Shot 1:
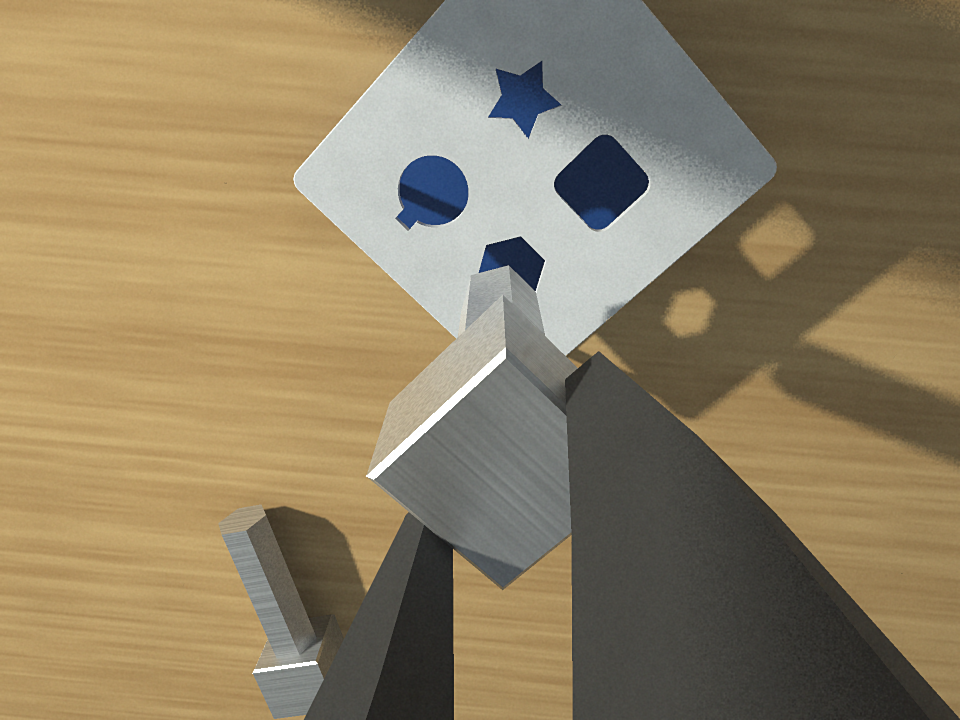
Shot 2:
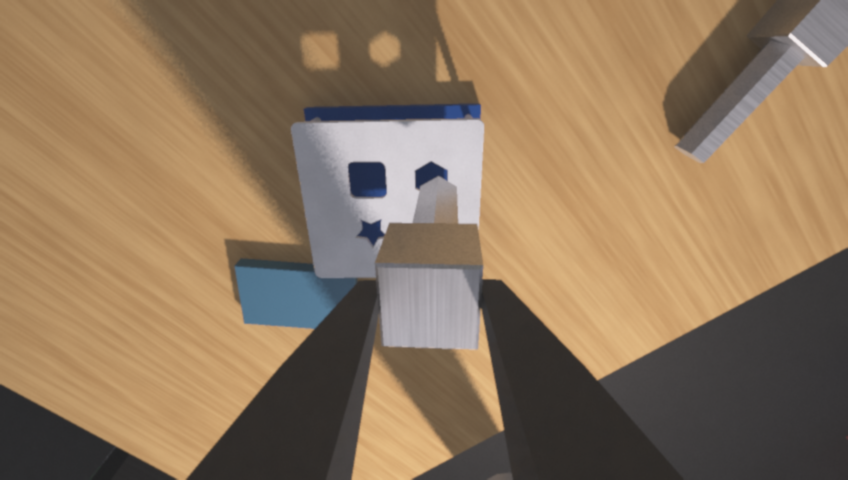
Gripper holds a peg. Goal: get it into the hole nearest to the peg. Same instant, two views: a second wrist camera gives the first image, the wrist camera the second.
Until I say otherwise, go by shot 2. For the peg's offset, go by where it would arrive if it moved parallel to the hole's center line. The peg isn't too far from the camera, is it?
Yes, it is.
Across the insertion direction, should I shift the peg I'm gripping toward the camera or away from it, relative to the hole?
I should shift it toward the camera.
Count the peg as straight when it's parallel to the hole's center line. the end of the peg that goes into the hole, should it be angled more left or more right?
left
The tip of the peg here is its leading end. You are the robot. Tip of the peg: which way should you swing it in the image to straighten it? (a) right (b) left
b
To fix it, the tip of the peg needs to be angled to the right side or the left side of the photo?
It needs to be angled to the left side.
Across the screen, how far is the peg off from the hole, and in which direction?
3.7 mm to the right
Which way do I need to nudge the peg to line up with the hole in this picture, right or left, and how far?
Left, 3.7 mm
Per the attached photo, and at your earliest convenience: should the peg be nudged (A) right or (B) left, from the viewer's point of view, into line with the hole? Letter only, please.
B
